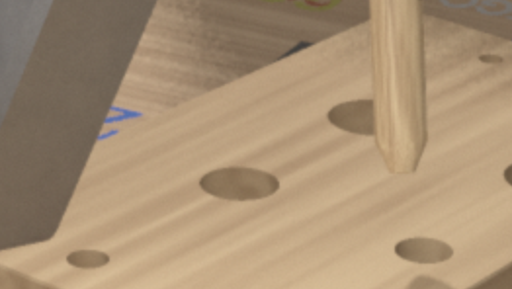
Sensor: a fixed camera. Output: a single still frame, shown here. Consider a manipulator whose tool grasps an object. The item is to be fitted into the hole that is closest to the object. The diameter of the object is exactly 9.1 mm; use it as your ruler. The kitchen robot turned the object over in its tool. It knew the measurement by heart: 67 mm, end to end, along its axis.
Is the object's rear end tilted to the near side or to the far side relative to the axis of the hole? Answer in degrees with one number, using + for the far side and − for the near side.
26
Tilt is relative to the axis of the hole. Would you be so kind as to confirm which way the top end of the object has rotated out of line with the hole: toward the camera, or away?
Away
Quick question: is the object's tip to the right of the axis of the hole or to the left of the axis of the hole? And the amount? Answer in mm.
left, 4.5 mm
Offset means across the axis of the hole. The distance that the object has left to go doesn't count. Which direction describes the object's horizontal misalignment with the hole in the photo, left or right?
Left
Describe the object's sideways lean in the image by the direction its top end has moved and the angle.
Left, 6°
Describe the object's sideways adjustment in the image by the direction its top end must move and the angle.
Right, 6°
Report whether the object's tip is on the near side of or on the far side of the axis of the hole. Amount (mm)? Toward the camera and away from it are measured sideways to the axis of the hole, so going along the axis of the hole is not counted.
far side, 5.0 mm
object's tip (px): [402, 173]
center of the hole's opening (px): [423, 250]
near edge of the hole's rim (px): [423, 263]
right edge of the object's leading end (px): [414, 172]
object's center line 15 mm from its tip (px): [399, 85]
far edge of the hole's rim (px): [424, 237]
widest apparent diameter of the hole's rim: 59 px
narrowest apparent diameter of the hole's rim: 26 px
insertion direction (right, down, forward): [-0.07, 0.90, 0.42]
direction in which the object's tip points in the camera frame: [0.04, 1.00, -0.01]
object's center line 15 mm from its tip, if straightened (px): [407, 92]
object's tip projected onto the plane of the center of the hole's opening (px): [398, 236]
